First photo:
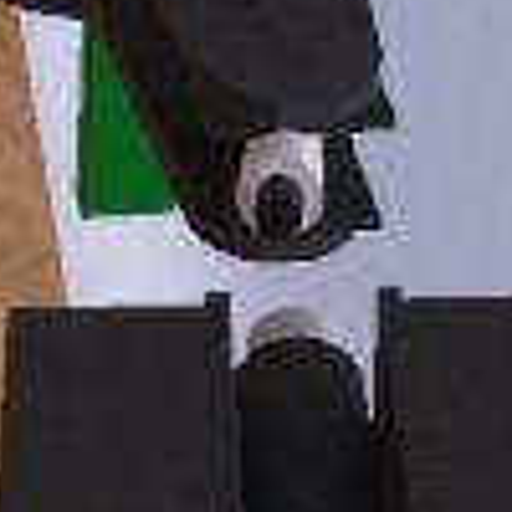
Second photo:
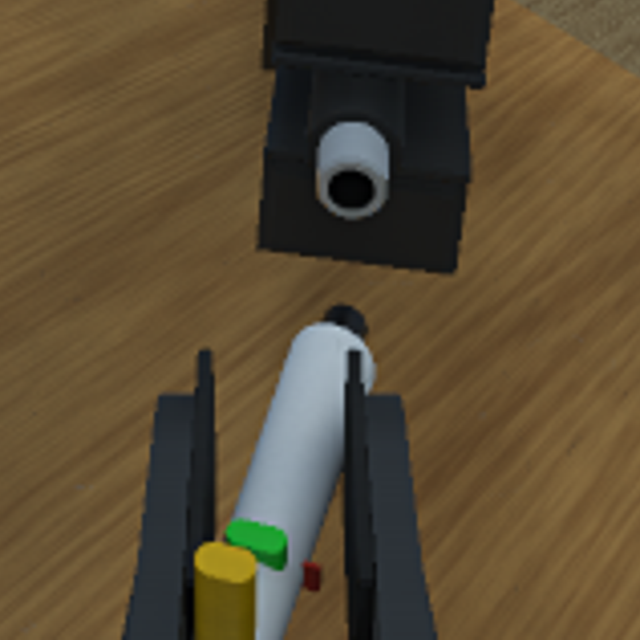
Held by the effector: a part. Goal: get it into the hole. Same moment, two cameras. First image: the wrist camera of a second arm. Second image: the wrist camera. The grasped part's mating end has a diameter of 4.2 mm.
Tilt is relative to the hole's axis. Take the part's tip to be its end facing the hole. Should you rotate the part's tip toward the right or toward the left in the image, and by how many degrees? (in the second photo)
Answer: Toward the left, 11°
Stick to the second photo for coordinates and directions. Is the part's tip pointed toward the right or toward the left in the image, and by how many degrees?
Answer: Toward the right, 11°
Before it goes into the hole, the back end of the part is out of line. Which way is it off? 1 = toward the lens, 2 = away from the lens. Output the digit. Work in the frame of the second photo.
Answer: 1
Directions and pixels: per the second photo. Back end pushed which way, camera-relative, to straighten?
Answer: Away from the camera.
